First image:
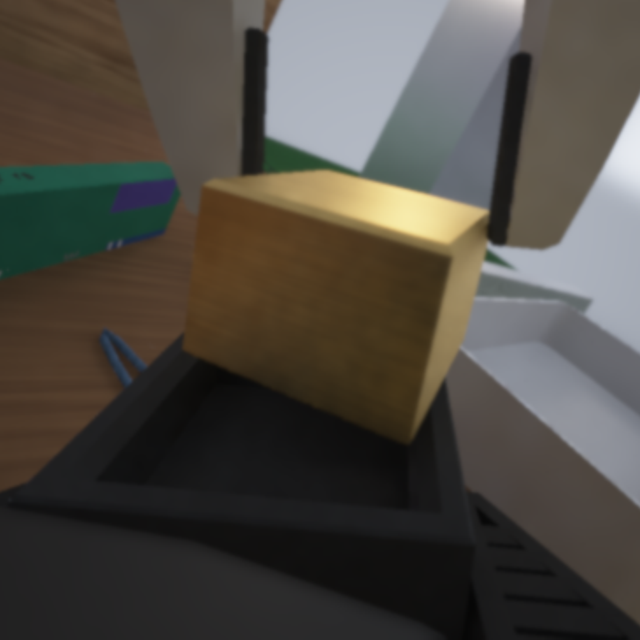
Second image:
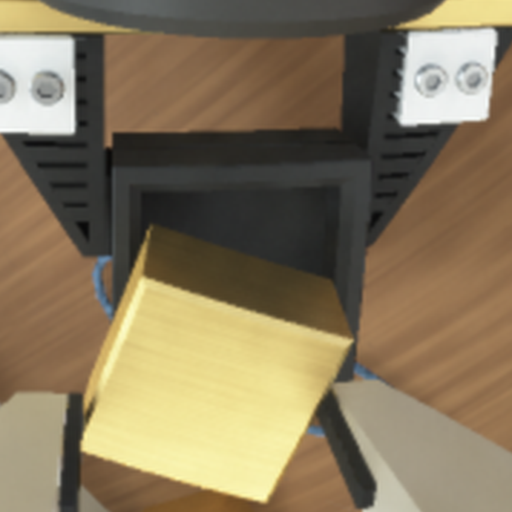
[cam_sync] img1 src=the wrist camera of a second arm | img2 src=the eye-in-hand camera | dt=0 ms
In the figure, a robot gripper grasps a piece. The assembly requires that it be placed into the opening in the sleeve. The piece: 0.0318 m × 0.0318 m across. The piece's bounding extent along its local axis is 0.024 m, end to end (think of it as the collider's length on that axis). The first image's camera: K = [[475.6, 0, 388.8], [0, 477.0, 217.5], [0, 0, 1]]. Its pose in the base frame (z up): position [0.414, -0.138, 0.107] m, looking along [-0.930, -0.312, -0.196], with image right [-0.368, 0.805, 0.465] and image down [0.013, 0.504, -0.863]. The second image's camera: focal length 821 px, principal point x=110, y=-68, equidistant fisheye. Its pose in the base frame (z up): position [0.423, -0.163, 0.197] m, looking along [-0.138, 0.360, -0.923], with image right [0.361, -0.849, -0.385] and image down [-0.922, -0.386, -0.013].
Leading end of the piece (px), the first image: x=341, y=349
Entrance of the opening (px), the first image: x=293, y=389
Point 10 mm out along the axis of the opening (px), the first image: x=296, y=322
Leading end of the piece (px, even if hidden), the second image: x=208, y=330
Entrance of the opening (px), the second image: x=241, y=286
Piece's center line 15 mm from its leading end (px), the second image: x=208, y=373
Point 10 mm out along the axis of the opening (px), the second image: x=250, y=311
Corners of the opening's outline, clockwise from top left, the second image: x=141, y=195, x=344, y=188, x=330, y=363, x=139, y=373
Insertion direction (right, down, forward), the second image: [0.00, 0.00, 1.00]
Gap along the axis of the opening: 0.003 m
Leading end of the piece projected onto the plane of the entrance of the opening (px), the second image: x=206, y=322
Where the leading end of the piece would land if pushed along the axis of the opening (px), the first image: x=340, y=368

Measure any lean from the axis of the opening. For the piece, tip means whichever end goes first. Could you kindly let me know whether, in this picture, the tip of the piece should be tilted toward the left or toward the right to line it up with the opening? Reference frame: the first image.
The tip should be tilted toward the right.

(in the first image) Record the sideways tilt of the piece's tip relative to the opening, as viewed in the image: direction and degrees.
Left, 6°

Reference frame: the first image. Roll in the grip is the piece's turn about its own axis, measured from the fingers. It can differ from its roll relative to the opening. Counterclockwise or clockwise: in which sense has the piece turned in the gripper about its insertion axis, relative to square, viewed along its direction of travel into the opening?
Clockwise

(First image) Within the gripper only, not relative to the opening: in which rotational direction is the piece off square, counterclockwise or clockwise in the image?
Clockwise

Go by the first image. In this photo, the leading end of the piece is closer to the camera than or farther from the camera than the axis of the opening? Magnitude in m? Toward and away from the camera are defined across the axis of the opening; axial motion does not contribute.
0.006 m farther

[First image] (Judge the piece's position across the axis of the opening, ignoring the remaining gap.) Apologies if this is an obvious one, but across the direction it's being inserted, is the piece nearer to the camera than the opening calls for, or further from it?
further

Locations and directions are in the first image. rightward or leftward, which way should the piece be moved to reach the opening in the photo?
leftward

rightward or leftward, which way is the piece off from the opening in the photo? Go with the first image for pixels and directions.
rightward

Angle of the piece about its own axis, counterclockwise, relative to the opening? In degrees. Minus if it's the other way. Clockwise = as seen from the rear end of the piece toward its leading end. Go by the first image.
-19

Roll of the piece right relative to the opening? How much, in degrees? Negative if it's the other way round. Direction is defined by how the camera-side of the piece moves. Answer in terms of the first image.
-19

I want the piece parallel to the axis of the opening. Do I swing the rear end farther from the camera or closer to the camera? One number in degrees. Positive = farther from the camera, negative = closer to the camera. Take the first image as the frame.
1
